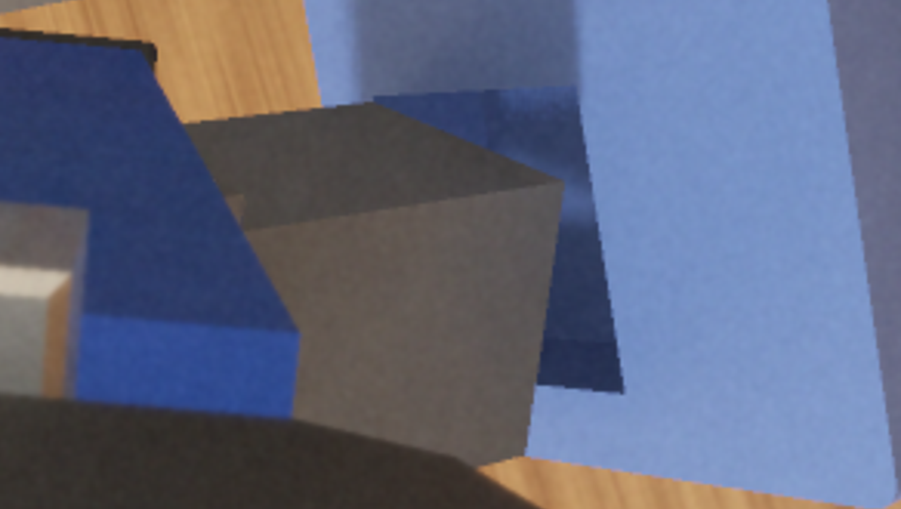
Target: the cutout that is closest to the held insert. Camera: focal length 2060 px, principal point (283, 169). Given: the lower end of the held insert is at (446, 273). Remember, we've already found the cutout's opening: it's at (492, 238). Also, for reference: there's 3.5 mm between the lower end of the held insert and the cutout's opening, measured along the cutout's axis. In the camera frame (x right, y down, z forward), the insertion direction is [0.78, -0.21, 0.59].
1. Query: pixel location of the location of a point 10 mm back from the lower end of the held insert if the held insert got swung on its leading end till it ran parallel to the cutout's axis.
(364, 300)
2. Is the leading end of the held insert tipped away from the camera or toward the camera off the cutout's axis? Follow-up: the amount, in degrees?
2° away
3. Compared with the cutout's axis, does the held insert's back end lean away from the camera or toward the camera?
toward
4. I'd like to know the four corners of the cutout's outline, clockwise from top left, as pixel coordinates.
(372, 96), (576, 85), (625, 394), (419, 371)
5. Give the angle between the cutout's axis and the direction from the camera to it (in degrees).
49
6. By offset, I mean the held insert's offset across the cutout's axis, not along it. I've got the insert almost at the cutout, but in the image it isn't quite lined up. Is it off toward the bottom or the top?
bottom
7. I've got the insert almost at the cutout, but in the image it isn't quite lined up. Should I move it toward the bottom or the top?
top
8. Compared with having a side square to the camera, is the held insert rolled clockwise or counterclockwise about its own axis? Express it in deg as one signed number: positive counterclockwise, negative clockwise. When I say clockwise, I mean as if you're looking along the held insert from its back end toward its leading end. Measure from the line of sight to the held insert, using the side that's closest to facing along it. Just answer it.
-26
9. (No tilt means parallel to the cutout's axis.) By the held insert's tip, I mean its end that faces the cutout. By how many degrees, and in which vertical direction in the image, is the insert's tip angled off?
6° down
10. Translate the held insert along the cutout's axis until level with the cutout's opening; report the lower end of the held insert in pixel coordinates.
(474, 264)
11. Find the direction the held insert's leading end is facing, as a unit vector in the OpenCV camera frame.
[0.79, -0.11, 0.61]
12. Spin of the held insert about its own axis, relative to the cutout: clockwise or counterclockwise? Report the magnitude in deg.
17° clockwise
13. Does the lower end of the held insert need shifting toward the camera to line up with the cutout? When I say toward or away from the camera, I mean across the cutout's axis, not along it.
yes
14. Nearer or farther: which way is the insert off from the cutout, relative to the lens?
Farther
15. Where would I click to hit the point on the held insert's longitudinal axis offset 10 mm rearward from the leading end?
(363, 288)
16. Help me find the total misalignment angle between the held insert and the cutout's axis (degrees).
6
